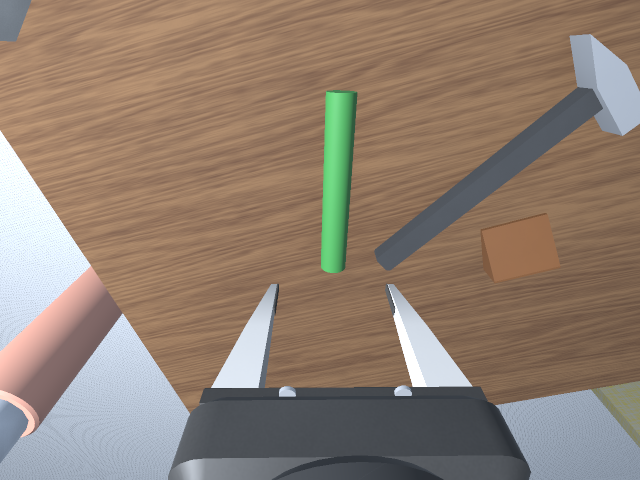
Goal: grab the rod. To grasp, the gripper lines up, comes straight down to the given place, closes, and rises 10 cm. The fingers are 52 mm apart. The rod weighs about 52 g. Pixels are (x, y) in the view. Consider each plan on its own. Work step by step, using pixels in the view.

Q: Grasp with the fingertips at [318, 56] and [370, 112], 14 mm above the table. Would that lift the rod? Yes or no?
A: Way in: clear.
The fingers overlap it by 8 mm from their tips.
They only catch its edge, so the first finger pushes it aside.
Answer: No

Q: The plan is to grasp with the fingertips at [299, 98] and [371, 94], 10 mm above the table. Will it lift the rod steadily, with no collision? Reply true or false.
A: Way in: clear.
The fingers overlap it by 12 mm from their tips.
Width at the pads: 22 mm
Once gripped, the pads press on it head-on.
Weight: about 52 g
Center of mass: [336, 189], 70 mm horizontally from the middle of where it's gripped
The pads can hold that.
Answer: true

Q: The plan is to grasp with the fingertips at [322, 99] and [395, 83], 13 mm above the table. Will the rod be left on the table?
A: Way in: clear.
The fingers overlap it by 10 mm from their tips.
They meet a corner or a slope.
That's too steep for friction to hold.
Answer: Yes.

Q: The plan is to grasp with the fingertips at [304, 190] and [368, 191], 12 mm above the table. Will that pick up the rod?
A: Way in: clear.
The fingers overlap it by 11 mm from their tips.
Width at the pads: 21 mm
Once gripped, the pads press on it about 5° from head-on.
Weight: about 52 g
Center of mass: [336, 189], 1 mm horizontally from the middle of where it's gripped
The pads can hold that.
Answer: Yes.

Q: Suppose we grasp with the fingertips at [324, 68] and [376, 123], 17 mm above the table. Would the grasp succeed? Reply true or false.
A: Way in: clear.
The fingers overlap it by 5 mm from their tips.
They meet a corner or a slope.
That's too steep for friction to hold.
Answer: false

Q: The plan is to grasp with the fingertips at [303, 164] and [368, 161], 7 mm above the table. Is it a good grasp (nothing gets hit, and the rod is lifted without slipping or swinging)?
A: Way in: clear.
The fingers overlap it by 15 mm from their tips.
Width at the pads: 22 mm
Once gripped, the pads press on it head-on.
Weight: about 52 g
Center of mass: [336, 189], 21 mm horizontally from the middle of where it's gripped
The pads can hold that.
Answer: Yes

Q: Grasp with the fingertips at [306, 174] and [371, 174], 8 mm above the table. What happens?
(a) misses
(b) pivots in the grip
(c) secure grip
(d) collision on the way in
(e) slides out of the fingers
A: Way in: clear.
The fingers overlap it by 14 mm from their tips.
Width at the pads: 21 mm
Once gripped, the pads press on it head-on.
Weight: about 52 g
Center of mass: [336, 189], 12 mm horizontally from the middle of where it's gripped
The pads can hold that.
Answer: c

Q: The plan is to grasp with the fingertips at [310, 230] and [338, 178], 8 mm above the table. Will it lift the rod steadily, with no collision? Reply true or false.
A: Way in: a finger hits the rod at [338, 182].
Answer: false
